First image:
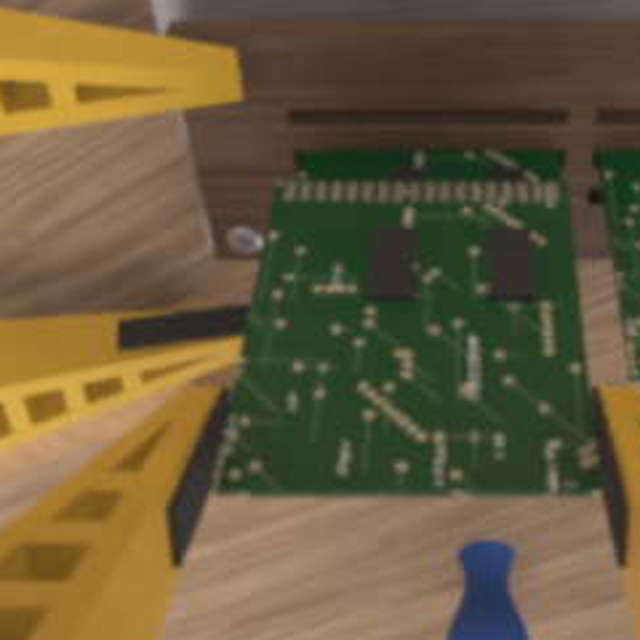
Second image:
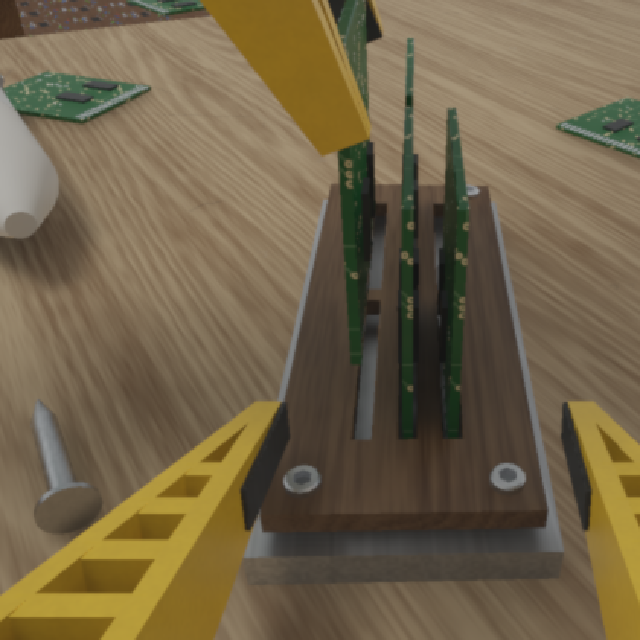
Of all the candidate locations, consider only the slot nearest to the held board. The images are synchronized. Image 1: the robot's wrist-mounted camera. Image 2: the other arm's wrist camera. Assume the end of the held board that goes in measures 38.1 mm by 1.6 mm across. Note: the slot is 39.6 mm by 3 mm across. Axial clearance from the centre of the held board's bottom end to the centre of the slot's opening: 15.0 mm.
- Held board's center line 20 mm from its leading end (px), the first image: (416, 295)
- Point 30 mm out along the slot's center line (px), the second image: (362, 214)
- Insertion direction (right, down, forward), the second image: [-0.04, 0.82, 0.57]
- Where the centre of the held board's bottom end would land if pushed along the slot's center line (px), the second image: (366, 362)
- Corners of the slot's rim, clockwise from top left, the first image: (287, 109), (568, 109), (566, 127), (290, 127)
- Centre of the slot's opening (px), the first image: (428, 118)
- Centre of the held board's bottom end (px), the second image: (363, 294)
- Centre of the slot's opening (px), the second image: (368, 360)
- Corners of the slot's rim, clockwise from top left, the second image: (365, 299), (380, 299), (371, 438), (352, 438)
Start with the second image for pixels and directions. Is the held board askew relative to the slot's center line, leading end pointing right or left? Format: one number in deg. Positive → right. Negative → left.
0
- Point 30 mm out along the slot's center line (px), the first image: (422, 267)
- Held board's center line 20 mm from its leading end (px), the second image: (358, 187)
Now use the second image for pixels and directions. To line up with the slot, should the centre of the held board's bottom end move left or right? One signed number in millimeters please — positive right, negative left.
0.3
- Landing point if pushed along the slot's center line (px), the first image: (425, 117)
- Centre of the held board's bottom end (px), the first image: (422, 185)
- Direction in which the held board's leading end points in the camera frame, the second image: [-0.04, 0.82, 0.57]
